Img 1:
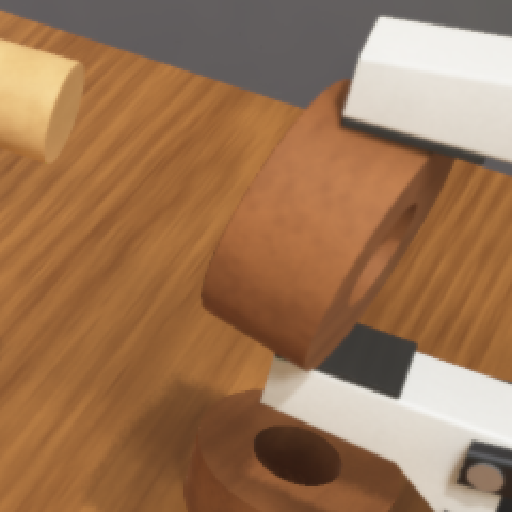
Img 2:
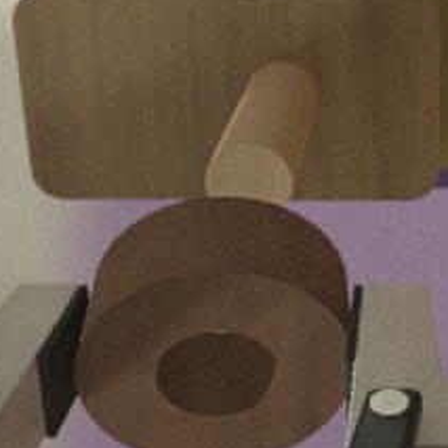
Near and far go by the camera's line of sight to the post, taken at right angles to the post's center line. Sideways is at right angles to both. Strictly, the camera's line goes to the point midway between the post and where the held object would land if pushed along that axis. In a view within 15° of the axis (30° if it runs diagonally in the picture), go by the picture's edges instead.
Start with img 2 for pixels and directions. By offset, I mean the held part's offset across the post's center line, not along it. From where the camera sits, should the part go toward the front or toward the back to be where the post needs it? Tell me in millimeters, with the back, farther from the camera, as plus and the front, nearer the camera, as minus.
-1.6 mm
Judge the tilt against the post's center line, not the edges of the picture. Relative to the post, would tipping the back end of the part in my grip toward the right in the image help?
No
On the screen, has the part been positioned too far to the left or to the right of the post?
It has been positioned too far to the right.
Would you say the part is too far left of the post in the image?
No
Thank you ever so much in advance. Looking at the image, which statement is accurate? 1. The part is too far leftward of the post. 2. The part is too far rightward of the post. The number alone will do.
2
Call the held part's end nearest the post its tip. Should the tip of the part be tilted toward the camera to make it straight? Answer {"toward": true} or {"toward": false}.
{"toward": false}
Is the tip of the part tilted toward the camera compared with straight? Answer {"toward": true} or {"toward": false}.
{"toward": true}
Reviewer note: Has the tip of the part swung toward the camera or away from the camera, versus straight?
The tip has swung 9° toward the camera.
